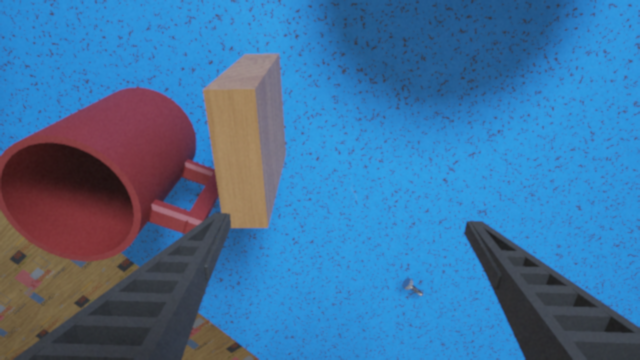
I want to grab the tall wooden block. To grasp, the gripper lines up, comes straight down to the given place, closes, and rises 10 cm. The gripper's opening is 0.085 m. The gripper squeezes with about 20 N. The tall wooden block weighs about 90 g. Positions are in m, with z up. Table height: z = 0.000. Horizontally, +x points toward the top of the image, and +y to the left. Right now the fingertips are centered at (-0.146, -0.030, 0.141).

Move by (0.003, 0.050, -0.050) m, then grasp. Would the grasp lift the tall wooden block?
Yes.

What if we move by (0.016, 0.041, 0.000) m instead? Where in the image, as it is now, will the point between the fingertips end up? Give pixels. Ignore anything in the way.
(232, 182)

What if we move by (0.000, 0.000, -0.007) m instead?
(347, 213)
